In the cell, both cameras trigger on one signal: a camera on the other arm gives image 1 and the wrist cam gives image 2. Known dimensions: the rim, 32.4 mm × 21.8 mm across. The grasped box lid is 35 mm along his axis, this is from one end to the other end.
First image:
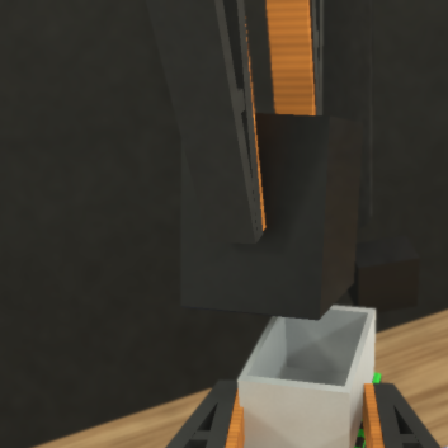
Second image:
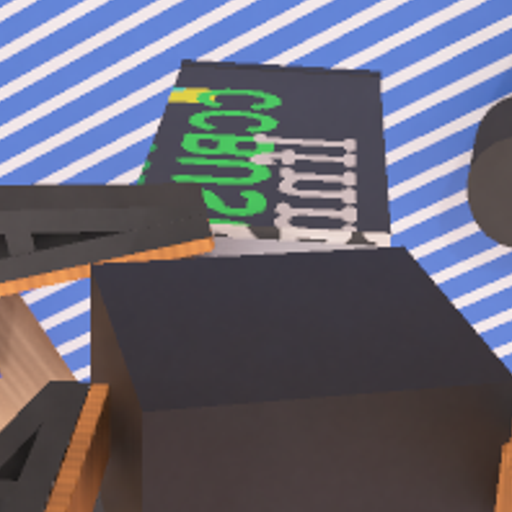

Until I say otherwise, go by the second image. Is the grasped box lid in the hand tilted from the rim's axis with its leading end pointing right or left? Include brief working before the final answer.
Leading end at (246, 355)
30 mm back along its center line: (315, 488)
If it were straight, that would be at (228, 489)
The difference has a component of 86.8 px right
At about 10.07 px/mm, that's 86.8 / 10.07 = 8.6 mm
Its rear end leans asin(8.6 / 30) = 17° that way, so its leading end points left
Answer: left
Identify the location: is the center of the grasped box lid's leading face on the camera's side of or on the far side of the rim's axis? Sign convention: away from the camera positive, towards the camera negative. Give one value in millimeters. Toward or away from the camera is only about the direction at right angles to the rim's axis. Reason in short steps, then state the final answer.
The second image: leading end at (246, 355), rim at (245, 371)
The first image: leading end at (275, 294), rim at (311, 341)
Let g be the gap along the axis, d the offset away from the second image's camera, and s the offset to the right in the second image
s ≈ -0.1 mm
In the second image it looks -1.9 mm out along the axis: 0.46 g + 0.89 d = -1.9
In the first image it looks 9.7 mm out along the axis: 0.85 g - 0.17 d + 0.5 s = 9.7
Solving: g = 10.0 mm, d = -7.3 mm
Answer: -7.3
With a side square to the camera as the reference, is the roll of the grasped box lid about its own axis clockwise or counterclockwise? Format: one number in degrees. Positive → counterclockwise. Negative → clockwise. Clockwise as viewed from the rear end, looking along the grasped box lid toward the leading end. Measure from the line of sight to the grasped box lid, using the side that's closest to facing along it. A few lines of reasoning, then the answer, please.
Across its leading end, its midline runs from (90, 366) to (394, 344)
Square to the camera, that would run from (107, 427) to (385, 284)
So it's rolled about 26° clockwise
Answer: -26
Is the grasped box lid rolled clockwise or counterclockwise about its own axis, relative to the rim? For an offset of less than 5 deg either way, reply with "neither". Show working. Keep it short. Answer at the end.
Across its leading end, its midline runs from (90, 366) to (394, 344)
Matched to the rim, that would run from (90, 366) to (394, 344)
So it's rolled about 0°
Answer: neither
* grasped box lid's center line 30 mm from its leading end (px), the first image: (281, 142)
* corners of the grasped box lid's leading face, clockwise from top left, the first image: (180, 307), (242, 274), (353, 284), (319, 321)
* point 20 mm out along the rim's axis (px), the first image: (309, 254)
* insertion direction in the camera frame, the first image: [0.02, 0.86, 0.50]
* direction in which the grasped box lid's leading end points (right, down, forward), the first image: [-0.05, 0.97, 0.24]
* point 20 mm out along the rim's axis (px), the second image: (234, 451)
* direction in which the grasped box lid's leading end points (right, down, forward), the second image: [-0.26, -0.42, 0.87]
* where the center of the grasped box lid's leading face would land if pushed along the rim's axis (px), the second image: (251, 318)
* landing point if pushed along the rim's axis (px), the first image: (278, 337)
